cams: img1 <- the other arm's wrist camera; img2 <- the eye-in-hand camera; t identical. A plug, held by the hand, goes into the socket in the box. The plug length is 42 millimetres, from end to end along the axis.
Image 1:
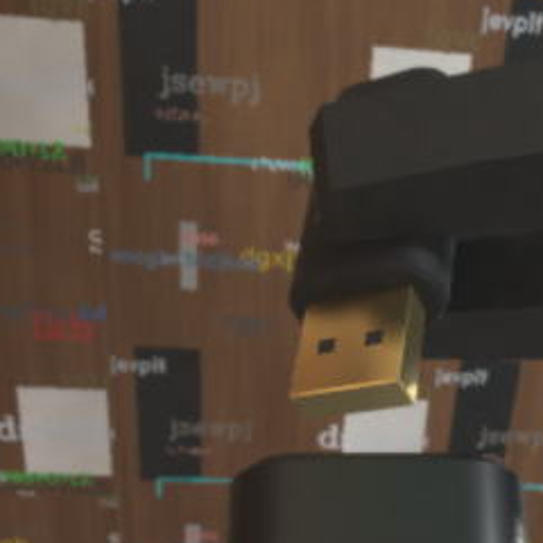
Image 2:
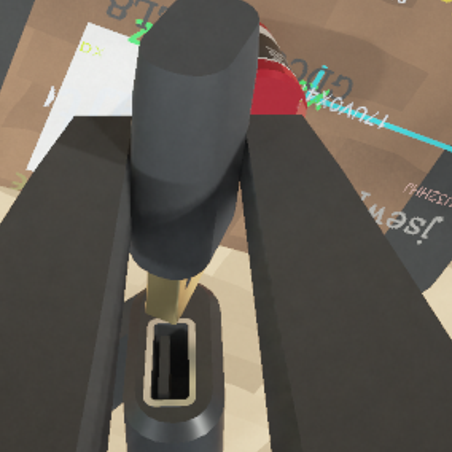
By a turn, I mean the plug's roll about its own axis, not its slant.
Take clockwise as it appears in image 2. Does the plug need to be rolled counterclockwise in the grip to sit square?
yes
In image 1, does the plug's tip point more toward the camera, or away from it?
toward
